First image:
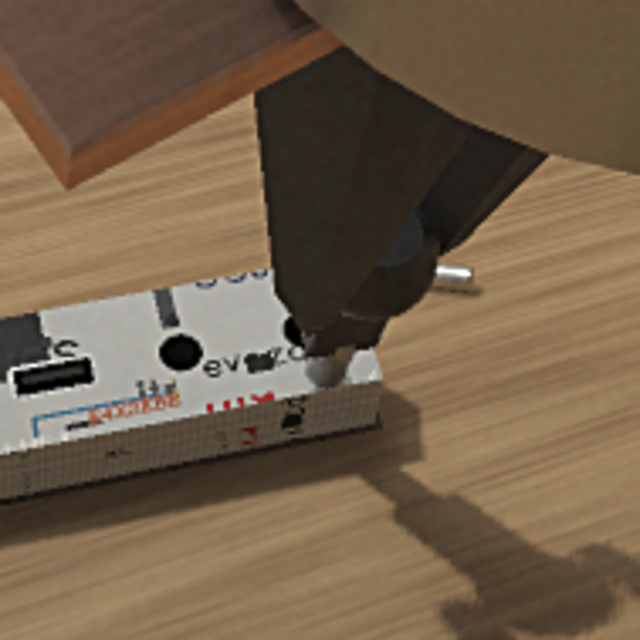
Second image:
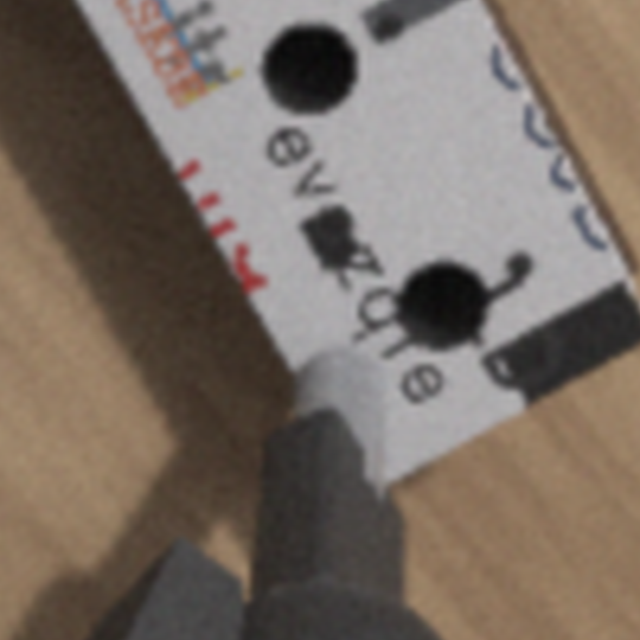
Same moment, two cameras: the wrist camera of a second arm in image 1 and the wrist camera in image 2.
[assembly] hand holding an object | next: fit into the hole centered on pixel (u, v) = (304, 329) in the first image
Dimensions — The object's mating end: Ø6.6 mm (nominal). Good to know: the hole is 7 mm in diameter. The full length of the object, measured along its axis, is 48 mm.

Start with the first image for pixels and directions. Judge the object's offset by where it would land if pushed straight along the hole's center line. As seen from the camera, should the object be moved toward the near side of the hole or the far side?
far
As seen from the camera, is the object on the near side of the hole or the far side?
near
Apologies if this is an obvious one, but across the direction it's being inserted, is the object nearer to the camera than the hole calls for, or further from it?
nearer
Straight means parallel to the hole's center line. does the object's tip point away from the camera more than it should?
yes
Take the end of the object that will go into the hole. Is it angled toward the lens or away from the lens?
Away from the lens
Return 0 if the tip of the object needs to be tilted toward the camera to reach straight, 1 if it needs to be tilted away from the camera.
0
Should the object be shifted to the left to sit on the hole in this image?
Yes
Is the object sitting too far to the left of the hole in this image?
No
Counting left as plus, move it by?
4 mm
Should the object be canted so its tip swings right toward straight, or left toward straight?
Right
